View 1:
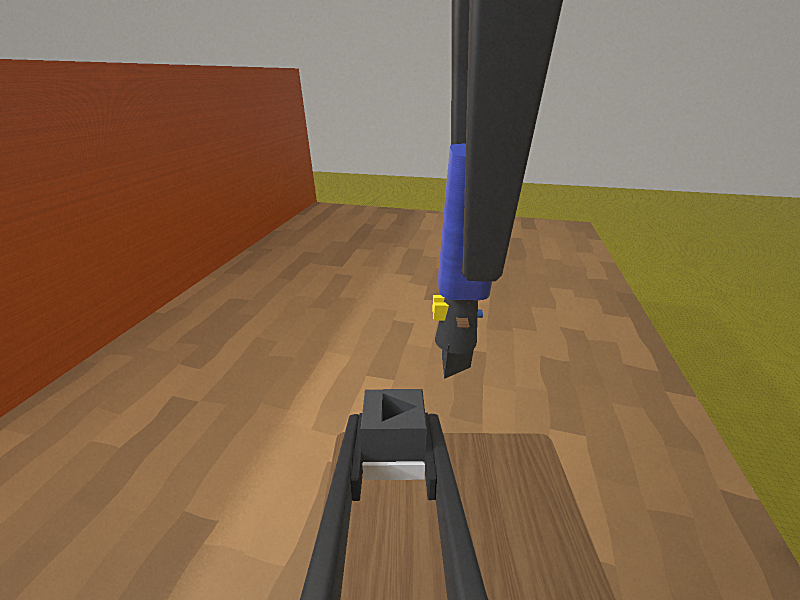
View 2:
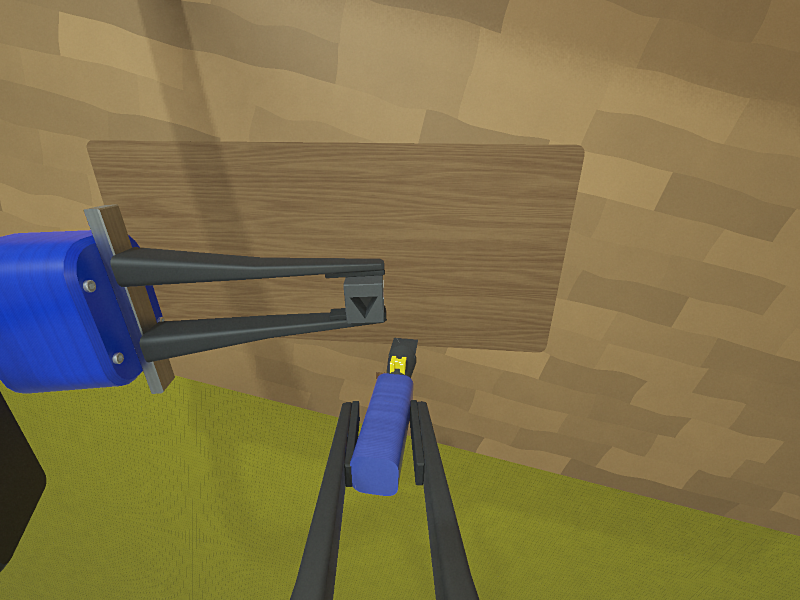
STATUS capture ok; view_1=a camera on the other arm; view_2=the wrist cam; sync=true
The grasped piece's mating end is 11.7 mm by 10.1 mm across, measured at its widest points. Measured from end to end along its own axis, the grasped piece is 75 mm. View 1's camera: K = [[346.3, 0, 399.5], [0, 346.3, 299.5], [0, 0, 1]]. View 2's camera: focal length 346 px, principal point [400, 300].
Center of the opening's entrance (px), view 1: [393, 406]
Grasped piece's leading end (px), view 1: [452, 367]
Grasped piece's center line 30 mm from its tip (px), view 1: [461, 300]
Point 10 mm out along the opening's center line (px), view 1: [393, 381]
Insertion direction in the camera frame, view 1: [-0.01, 0.90, 0.43]
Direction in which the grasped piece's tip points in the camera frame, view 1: [-0.01, 0.81, 0.58]
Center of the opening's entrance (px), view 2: [364, 304]
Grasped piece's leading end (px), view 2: [405, 344]
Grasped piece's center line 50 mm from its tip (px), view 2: [388, 416]
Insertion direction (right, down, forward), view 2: [-0.04, -0.39, 0.92]
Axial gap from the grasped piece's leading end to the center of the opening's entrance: 1 mm
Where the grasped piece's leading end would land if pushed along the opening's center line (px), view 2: [405, 343]
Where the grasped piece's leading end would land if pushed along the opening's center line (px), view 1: [451, 370]

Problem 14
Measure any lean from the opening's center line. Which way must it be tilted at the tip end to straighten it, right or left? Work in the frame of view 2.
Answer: left

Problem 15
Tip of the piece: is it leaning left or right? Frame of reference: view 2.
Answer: Right.

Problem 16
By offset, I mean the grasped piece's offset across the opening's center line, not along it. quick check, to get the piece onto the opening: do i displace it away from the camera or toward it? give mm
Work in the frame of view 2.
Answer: toward the camera, 21 mm

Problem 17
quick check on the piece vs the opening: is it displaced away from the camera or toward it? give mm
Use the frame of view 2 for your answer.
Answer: away from the camera, 21 mm

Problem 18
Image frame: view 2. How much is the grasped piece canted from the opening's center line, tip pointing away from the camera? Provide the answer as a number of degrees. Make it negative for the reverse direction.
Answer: 0

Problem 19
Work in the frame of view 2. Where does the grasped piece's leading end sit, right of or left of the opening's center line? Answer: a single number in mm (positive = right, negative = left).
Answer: 20

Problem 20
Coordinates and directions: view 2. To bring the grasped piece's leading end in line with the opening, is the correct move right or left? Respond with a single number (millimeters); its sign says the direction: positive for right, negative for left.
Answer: -20

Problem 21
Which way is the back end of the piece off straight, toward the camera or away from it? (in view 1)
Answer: Toward the camera, by 10°.

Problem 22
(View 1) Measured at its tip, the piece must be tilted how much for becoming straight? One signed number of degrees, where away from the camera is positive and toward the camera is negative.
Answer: -10°
